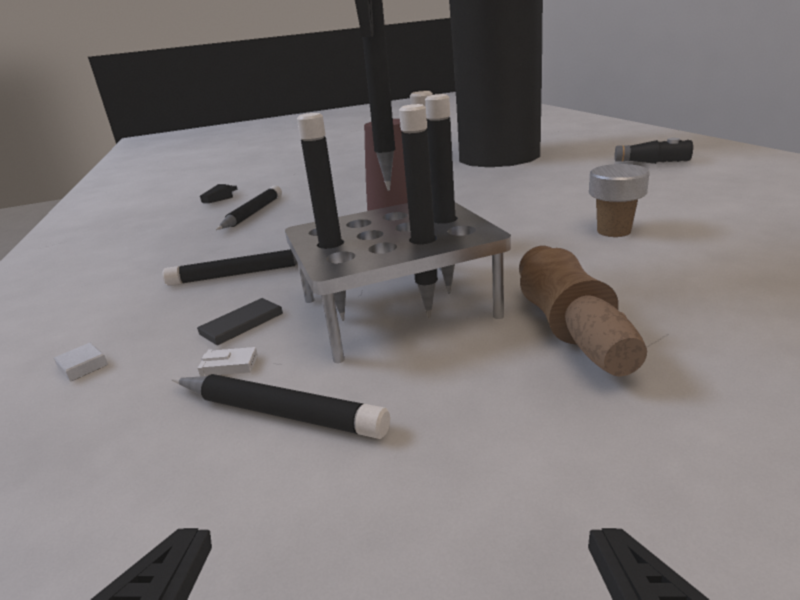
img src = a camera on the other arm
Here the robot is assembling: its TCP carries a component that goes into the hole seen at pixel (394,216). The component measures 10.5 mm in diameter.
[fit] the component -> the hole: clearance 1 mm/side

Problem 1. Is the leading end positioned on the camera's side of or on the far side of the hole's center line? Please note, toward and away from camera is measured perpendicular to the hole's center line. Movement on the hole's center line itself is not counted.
Far side
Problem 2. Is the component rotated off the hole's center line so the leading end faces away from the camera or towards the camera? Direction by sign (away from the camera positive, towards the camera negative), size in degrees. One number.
-2
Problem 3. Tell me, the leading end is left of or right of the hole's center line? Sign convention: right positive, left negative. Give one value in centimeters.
-0.2
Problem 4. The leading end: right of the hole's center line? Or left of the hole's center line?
Left
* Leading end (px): [388, 190]
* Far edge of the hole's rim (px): [394, 212]
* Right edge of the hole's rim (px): [407, 214]
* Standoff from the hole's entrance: 1.0 cm
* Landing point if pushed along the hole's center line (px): [390, 209]
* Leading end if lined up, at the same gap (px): [392, 196]
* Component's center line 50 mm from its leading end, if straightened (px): [377, 85]
